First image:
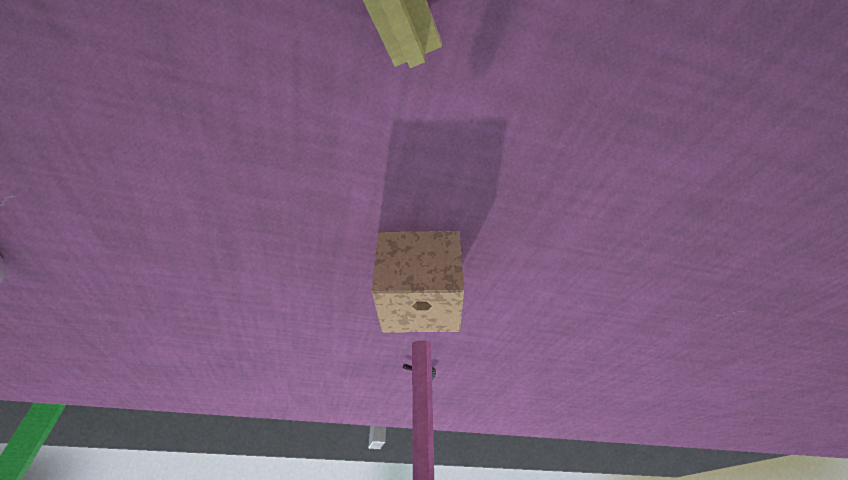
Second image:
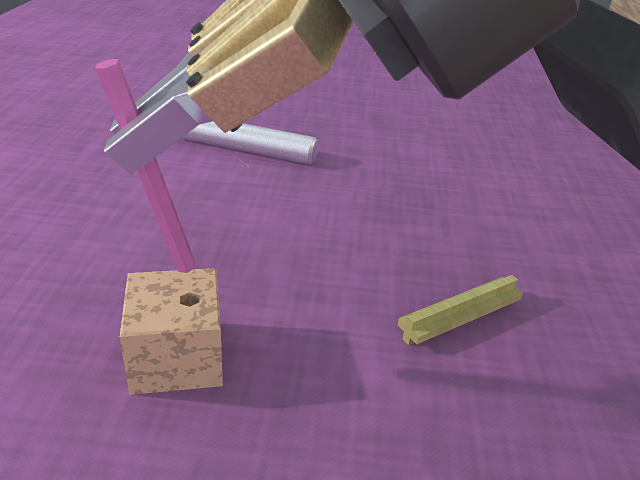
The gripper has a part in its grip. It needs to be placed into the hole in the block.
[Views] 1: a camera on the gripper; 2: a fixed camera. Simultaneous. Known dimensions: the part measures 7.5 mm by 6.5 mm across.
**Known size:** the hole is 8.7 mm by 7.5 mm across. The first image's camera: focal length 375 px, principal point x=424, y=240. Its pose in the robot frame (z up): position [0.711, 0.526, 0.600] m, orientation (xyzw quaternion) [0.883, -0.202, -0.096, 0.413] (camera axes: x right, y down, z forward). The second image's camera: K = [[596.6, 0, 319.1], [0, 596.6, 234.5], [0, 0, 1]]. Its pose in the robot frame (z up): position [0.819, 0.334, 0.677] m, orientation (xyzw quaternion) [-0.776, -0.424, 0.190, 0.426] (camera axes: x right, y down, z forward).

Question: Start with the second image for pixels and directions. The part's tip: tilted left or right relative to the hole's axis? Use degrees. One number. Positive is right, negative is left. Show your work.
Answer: Tip at x=187, y=266
50 mm back along its center line: x=141, y=151
If it were straight, that would be at x=178, y=146
The difference has a component of 37.0 px left
At about 3.16 px/mm, that's 37.0 / 3.16 = 11.7 mm
Its rear end leans asin(11.7 / 50) = 14° that way, so its tip points right
Answer: +14

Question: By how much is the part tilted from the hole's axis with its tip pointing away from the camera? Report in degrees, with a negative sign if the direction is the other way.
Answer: 0

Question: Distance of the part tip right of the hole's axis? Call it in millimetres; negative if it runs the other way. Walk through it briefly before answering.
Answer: Tip at x=187, y=266, hole at x=189, y=299
Gap along the axis ≈ 16.0 mm
Pushed straight in, it lands at x=189, y=299
Its miss has a component of 0.2 px left
Scale that way ≈ 2.63 px/mm
Offset = 0.2 / 2.63 = 0.1 mm
Answer: -0.1
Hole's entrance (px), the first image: x=421, y=306
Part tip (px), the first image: x=421, y=342
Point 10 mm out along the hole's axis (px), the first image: x=421, y=328
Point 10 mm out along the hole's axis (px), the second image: x=188, y=279
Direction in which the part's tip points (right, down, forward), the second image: [0.16, 0.78, 0.60]
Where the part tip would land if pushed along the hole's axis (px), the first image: x=421, y=306
